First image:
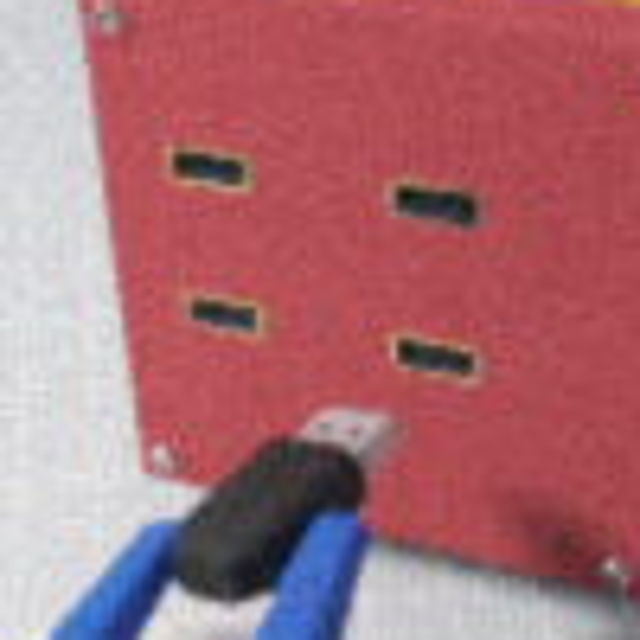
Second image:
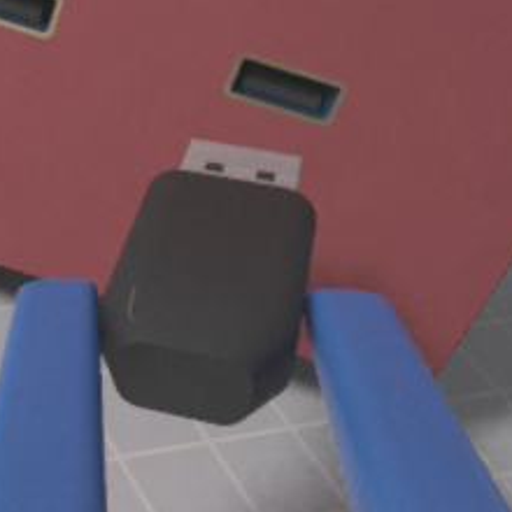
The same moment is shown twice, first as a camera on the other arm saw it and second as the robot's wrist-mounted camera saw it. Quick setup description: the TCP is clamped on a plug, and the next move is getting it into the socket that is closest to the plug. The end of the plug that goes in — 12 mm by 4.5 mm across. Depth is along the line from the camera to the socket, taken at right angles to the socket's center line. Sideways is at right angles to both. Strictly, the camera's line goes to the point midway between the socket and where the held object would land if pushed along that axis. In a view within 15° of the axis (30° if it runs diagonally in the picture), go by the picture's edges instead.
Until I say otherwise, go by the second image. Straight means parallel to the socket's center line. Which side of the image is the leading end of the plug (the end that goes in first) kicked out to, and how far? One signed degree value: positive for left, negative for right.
-9°
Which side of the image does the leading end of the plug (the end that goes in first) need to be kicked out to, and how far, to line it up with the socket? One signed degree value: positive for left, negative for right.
9°
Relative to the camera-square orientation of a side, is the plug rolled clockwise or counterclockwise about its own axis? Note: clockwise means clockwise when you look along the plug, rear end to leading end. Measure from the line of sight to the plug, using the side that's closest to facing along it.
Counterclockwise
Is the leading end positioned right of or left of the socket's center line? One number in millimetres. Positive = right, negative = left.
-5.4
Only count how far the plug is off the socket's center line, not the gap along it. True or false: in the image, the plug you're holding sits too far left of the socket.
True
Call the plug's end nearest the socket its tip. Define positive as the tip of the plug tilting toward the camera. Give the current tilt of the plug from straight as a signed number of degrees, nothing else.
-4
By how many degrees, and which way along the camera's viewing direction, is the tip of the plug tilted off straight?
4° away from the camera
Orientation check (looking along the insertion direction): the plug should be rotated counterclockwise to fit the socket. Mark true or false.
False
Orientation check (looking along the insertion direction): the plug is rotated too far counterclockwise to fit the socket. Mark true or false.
True
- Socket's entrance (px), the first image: (434, 357)
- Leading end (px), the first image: (364, 424)
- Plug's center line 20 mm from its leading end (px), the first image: (285, 501)
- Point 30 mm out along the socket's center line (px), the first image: (356, 473)
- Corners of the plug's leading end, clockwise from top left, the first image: (327, 407), (395, 414), (402, 441), (334, 433)
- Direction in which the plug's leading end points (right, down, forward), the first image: [0.58, -0.58, 0.57]
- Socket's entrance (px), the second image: (285, 89)
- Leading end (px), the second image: (244, 164)
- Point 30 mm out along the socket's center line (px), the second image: (304, 231)
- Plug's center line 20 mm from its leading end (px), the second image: (216, 263)
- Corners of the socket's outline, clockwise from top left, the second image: (243, 57), (342, 88), (325, 121), (228, 91)
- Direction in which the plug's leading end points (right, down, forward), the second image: [0.29, -0.50, 0.82]
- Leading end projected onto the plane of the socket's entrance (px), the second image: (239, 96)
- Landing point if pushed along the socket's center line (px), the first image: (404, 366)
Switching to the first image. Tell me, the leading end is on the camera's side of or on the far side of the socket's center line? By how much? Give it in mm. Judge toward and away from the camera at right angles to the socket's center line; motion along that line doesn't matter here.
4.5 mm to the far side
